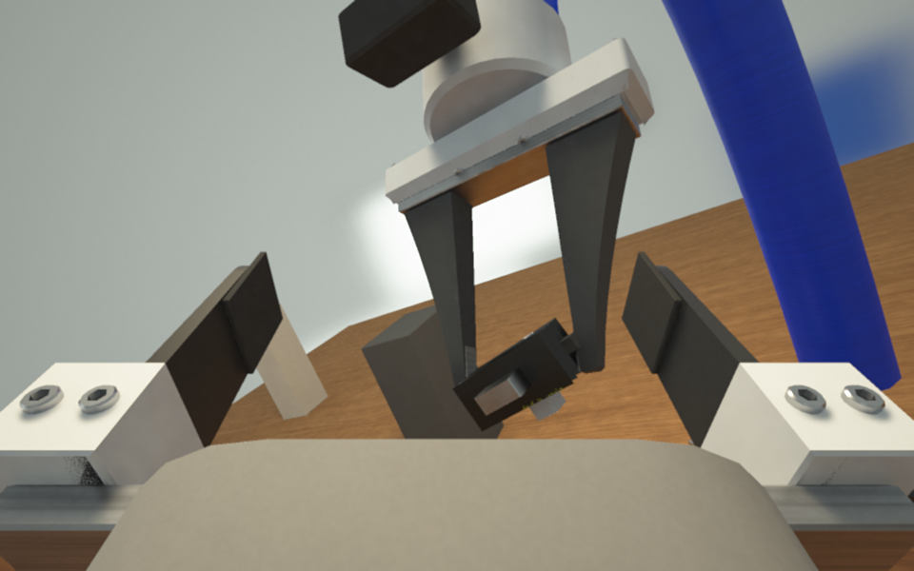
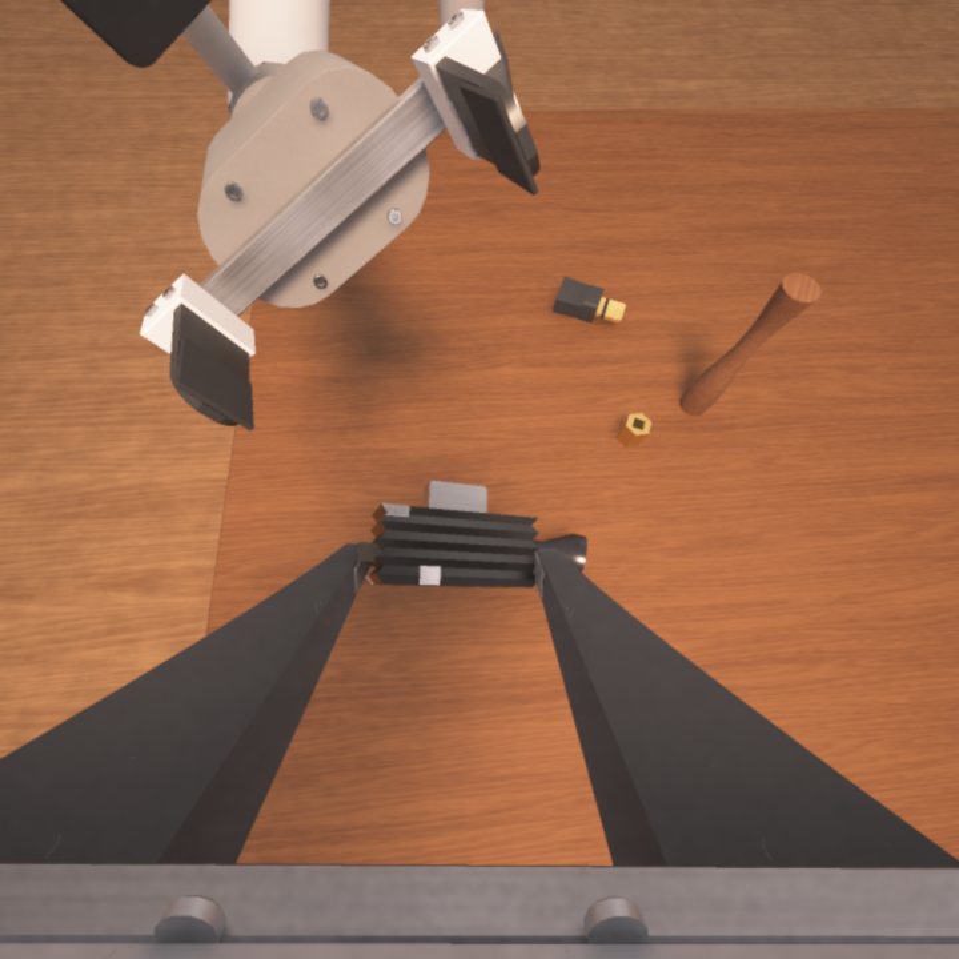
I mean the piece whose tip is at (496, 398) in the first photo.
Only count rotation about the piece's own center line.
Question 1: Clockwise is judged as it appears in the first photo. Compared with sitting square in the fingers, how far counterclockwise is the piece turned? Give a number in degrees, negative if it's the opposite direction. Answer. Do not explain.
19
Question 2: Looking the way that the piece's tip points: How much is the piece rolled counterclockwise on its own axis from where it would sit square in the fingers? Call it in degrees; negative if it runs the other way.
-19
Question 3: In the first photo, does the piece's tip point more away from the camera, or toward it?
toward
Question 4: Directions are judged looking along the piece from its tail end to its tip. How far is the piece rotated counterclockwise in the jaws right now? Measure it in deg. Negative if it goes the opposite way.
-19
